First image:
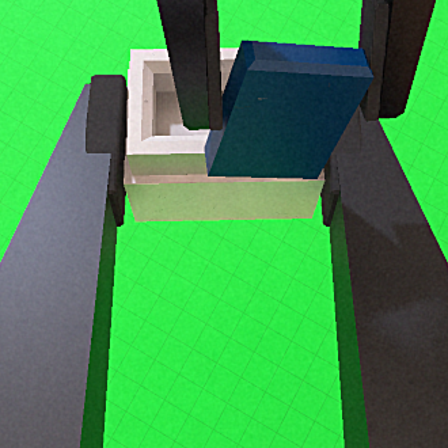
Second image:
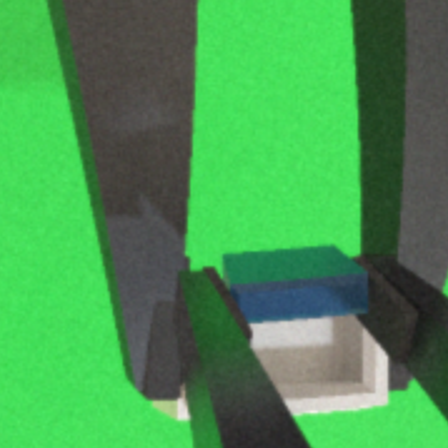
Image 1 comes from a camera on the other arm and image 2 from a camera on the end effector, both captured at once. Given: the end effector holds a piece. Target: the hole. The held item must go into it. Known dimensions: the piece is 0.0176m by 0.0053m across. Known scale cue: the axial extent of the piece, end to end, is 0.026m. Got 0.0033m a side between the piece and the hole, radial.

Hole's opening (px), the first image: (223, 98)
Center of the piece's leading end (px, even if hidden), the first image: (259, 167)
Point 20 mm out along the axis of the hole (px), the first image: (224, 37)
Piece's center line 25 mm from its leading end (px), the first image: (307, 59)
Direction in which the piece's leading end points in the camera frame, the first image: [-0.22, 0.63, 0.74]
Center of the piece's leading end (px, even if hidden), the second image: (277, 264)
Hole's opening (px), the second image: (299, 352)
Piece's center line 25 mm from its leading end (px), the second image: (299, 299)
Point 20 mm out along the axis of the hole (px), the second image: (352, 356)
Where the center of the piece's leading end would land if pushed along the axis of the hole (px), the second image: (269, 266)
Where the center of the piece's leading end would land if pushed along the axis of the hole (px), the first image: (258, 176)

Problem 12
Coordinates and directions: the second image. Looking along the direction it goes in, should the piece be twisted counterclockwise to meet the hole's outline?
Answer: No.

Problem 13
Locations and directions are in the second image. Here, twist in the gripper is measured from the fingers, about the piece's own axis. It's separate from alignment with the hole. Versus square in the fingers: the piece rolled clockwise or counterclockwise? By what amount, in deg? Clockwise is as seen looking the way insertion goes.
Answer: Counterclockwise, 3.2°

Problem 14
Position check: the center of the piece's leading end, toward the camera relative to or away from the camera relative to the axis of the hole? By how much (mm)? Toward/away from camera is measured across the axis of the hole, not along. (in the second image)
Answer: Toward, 5.1 mm

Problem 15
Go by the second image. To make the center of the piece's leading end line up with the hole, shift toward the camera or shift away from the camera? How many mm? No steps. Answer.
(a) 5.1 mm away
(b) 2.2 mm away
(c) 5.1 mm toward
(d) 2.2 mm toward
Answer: a

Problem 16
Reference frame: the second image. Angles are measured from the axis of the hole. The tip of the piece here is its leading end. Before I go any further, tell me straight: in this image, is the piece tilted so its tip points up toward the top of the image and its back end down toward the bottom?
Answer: Yes

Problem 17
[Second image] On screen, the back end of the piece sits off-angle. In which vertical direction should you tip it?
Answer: Up

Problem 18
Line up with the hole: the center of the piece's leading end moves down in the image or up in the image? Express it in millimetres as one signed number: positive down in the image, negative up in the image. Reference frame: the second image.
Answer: 14.1

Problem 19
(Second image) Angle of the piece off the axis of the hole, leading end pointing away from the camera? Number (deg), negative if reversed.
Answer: 13.4

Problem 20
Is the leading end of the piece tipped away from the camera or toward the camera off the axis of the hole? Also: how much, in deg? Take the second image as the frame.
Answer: Away, 13.4°
